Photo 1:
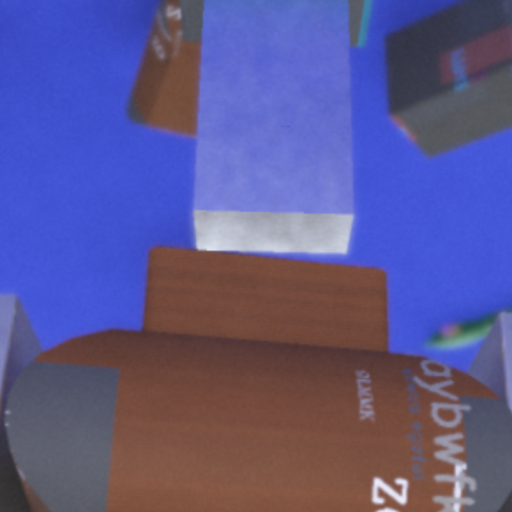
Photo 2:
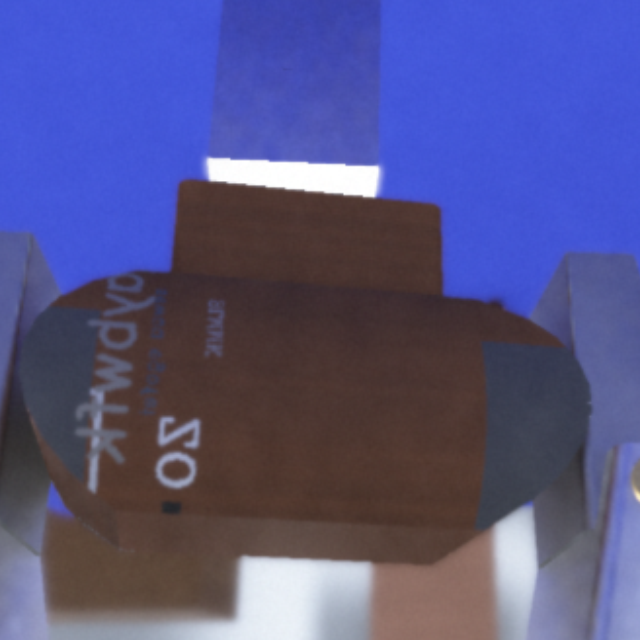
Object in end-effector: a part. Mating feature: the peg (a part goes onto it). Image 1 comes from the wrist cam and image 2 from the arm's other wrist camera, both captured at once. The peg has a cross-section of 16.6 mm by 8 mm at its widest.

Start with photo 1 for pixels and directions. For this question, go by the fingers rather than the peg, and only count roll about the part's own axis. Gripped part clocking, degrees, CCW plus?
-7°

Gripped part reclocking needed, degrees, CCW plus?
+7°

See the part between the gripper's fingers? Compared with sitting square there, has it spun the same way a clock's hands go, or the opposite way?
It has spun the same way as a clock's hands, by 7°.

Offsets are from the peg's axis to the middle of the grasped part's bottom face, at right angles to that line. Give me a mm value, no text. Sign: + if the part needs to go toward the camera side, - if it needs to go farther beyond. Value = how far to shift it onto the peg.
2

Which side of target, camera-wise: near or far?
Far.

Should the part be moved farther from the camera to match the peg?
No

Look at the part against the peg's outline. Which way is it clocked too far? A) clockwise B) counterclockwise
A

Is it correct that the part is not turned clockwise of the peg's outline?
No

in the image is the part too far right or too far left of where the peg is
too far left

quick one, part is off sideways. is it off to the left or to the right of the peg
to the left
